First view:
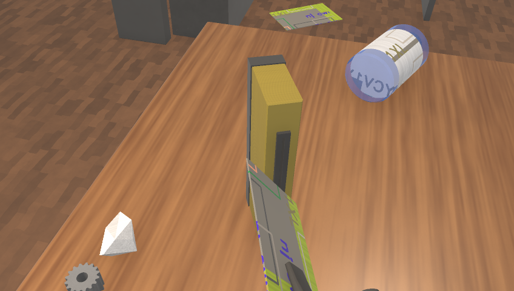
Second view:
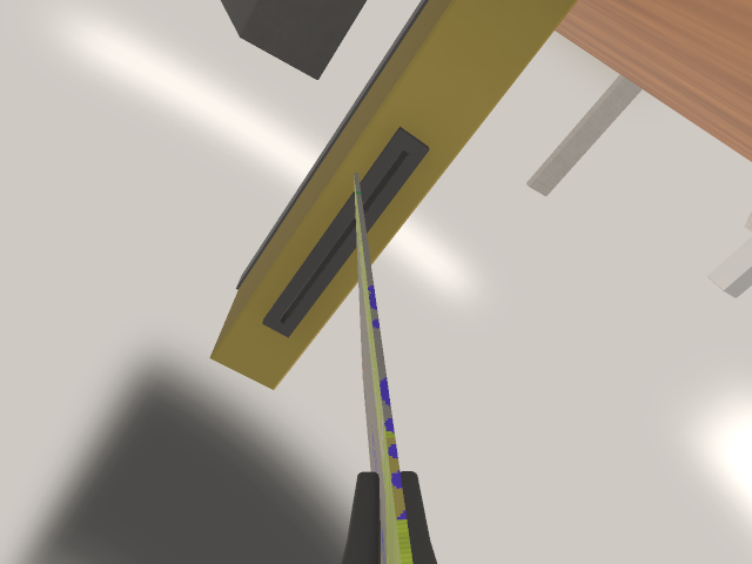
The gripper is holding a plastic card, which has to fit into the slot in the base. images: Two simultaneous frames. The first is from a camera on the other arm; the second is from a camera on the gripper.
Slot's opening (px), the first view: (281, 171)
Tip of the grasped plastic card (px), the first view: (272, 182)
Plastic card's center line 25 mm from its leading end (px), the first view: (279, 216)
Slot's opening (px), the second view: (338, 244)
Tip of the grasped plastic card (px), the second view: (360, 284)
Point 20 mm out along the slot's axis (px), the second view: (332, 287)
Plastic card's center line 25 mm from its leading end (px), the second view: (367, 354)
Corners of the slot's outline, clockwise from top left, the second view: (401, 153), (406, 157), (285, 321), (281, 318)
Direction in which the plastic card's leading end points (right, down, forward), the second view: [-0.08, -0.53, 0.84]
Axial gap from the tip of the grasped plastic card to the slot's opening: 9 mm
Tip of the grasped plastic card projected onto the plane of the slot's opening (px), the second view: (361, 265)
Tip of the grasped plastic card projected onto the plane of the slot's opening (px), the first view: (268, 171)
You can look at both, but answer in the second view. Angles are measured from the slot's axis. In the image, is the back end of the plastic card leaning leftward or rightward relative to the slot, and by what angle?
Rightward, 5°
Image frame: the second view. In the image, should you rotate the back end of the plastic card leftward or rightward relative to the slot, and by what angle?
Leftward, 5°
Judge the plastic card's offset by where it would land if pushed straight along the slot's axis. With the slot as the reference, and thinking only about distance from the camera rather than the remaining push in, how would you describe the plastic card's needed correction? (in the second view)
Closer to the camera
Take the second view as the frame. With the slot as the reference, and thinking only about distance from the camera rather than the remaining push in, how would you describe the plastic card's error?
Further from the camera than the target
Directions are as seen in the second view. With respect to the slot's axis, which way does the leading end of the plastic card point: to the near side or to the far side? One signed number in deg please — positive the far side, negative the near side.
-1
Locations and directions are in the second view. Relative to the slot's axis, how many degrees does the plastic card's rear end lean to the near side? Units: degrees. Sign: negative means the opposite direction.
-1
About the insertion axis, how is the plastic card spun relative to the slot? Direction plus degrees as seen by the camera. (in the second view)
CCW 36°
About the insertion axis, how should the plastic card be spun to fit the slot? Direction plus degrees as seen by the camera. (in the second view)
CW 36°
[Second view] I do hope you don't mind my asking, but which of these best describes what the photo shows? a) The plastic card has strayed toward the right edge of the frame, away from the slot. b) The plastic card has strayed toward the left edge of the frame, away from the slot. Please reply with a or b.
a
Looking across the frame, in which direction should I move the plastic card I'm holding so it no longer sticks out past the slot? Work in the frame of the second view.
To the left.
